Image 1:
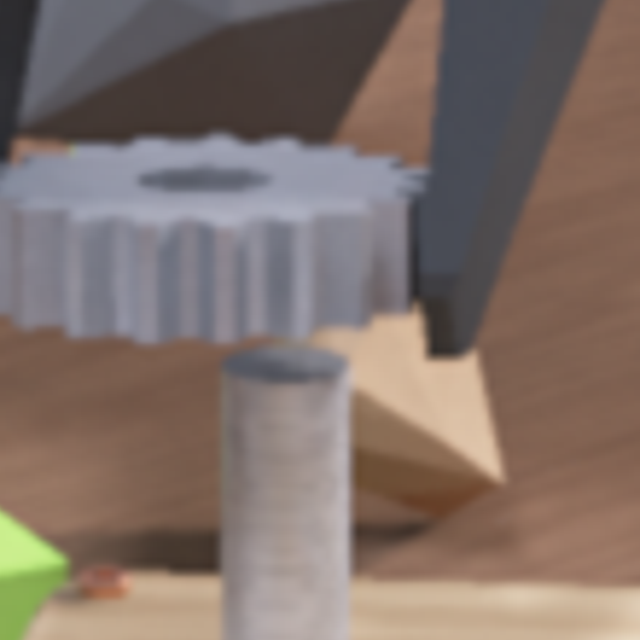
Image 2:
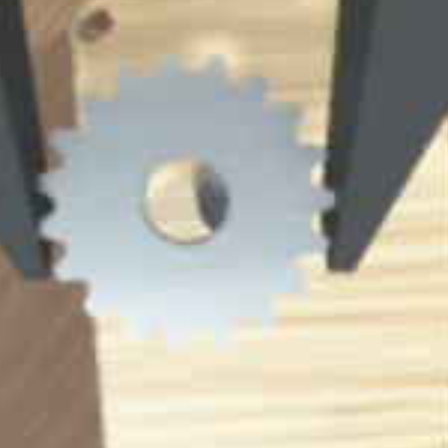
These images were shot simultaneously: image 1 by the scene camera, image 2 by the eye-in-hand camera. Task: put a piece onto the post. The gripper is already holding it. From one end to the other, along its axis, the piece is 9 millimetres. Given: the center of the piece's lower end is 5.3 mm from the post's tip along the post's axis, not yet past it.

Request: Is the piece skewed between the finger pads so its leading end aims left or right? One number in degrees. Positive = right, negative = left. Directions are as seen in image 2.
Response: 0
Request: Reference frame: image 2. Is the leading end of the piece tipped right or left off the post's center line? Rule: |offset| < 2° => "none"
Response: none
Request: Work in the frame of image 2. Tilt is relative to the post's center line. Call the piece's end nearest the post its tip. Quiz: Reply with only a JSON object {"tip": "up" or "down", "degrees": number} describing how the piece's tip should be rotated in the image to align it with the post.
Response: {"tip": "up", "degrees": 4}
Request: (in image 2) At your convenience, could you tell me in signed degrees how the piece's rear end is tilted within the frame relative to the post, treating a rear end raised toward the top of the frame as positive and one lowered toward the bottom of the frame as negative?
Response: +4°
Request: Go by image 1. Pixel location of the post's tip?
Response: [285, 364]
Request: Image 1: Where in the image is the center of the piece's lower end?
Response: [204, 293]
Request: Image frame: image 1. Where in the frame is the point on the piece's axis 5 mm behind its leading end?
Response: [204, 231]
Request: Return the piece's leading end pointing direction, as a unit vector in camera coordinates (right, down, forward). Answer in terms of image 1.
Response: [-0.02, 0.99, 0.17]
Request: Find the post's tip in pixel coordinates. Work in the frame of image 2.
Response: [234, 201]
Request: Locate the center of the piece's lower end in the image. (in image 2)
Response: [185, 199]
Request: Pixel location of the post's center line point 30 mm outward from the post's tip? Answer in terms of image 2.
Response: [252, 230]
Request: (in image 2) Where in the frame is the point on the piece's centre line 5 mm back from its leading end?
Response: [185, 200]
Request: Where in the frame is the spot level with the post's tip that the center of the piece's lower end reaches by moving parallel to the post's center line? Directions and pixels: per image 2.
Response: [185, 195]
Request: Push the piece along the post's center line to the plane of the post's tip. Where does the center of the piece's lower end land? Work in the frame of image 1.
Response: [204, 357]
